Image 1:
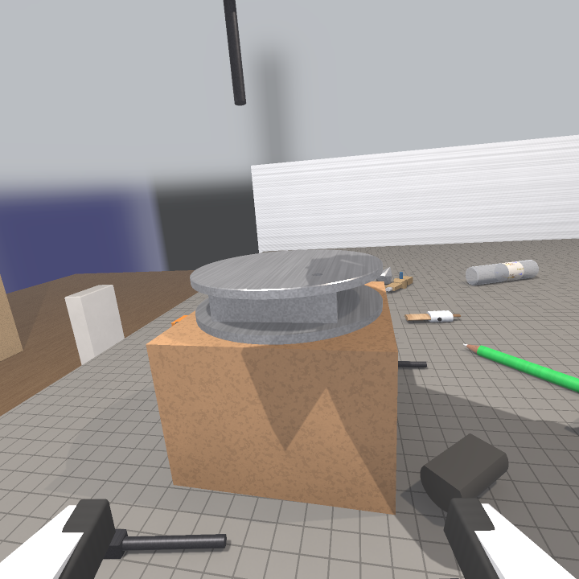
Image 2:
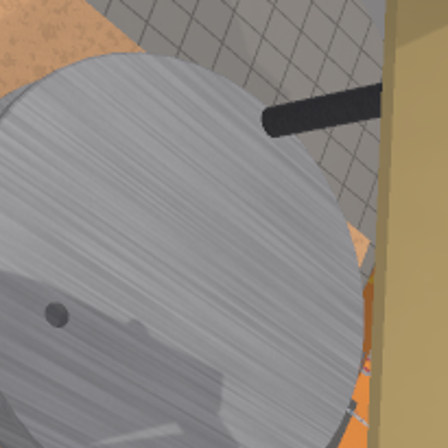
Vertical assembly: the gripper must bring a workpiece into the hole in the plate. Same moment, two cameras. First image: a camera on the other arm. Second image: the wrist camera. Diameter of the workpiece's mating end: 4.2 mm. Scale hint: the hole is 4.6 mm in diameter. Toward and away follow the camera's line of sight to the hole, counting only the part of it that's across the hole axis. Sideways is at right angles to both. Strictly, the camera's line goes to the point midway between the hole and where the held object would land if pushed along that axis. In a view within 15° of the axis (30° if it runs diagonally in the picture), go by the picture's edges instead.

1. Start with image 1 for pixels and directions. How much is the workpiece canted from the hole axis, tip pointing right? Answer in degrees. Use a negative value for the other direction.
1.4
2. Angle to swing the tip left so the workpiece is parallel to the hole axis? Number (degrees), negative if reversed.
1.4
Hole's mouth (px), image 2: [56, 315]
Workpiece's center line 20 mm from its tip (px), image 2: [372, 101]
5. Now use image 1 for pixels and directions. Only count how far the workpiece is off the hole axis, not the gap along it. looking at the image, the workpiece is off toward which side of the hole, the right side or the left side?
the left side
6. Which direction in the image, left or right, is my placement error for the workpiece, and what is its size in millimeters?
Left, 24.3 mm
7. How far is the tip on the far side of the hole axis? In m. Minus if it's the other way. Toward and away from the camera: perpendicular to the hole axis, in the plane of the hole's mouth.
-0.0006
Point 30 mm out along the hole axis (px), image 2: [135, 304]
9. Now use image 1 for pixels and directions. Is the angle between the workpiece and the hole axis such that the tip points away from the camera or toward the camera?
Toward
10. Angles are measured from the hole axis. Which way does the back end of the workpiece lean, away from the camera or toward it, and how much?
Away from the camera, 7.8 degrees.
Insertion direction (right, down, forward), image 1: [0.07, 0.96, 0.26]
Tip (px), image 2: [272, 122]
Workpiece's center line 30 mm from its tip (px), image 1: [230, 10]
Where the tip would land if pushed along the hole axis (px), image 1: [257, 279]
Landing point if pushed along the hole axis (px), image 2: [73, 184]
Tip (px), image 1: [240, 103]
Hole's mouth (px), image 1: [317, 274]
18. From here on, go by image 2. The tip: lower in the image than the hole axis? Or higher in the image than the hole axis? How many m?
Higher, 0.0211 m
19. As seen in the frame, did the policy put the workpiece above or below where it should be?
Above
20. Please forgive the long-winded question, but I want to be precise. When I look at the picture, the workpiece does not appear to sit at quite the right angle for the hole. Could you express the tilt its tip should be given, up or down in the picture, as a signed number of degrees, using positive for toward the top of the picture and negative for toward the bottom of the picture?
-2.9°
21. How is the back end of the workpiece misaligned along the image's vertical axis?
Tilted down
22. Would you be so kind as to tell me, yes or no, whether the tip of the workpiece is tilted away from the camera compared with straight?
No
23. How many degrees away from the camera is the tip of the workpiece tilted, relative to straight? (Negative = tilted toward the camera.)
-7.4°
